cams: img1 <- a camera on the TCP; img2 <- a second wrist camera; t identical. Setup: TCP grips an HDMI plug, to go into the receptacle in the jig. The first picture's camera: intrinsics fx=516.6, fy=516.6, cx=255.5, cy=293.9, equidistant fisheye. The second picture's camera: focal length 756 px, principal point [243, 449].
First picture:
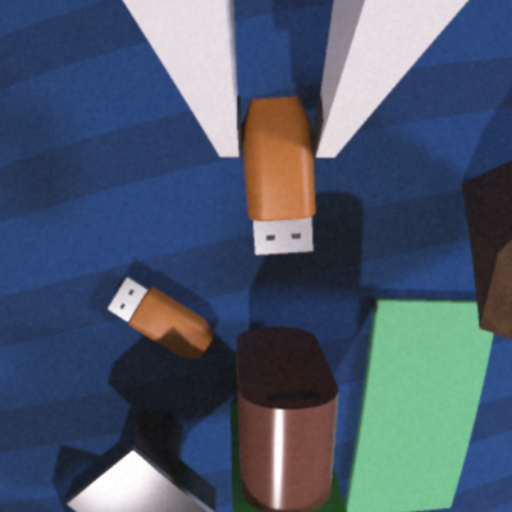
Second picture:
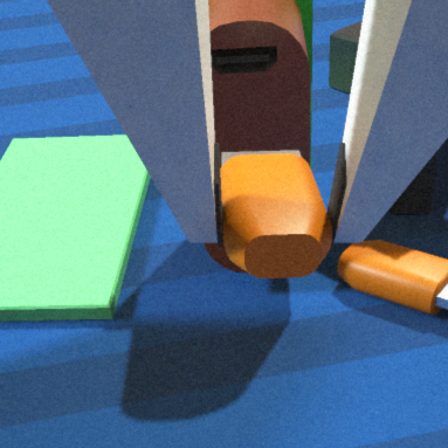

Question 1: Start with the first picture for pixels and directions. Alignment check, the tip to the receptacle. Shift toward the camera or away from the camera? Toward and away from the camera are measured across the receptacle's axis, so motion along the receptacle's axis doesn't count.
toward

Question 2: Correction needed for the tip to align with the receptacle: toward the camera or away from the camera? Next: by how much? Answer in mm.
toward, 4.4 mm

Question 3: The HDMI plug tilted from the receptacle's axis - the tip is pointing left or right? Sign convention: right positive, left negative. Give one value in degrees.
3

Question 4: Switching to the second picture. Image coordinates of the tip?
[260, 163]

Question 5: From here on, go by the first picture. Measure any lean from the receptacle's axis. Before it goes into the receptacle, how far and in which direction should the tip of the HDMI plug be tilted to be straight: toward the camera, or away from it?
6° toward the camera

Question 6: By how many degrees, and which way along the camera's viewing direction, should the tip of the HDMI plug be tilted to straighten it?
6° toward the camera

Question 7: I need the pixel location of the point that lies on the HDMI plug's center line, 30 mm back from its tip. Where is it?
[276, 129]

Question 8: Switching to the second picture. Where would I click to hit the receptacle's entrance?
[242, 60]

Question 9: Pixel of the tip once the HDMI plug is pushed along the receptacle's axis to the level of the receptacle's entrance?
[256, 82]

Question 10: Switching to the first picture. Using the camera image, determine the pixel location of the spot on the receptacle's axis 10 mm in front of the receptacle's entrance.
[295, 360]

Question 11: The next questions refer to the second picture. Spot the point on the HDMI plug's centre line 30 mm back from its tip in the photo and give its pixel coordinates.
[277, 234]

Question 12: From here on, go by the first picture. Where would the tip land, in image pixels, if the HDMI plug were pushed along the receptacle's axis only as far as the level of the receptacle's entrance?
[282, 387]

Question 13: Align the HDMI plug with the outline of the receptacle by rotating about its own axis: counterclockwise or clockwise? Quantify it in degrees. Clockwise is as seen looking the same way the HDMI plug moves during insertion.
counterclockwise, 3 degrees

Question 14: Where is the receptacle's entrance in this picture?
[294, 395]

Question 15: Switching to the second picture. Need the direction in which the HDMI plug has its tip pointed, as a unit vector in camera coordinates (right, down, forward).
[-0.07, -0.65, 0.76]

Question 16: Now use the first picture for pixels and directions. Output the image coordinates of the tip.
[283, 250]

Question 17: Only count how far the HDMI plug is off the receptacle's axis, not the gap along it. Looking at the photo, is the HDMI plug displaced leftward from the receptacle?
Yes
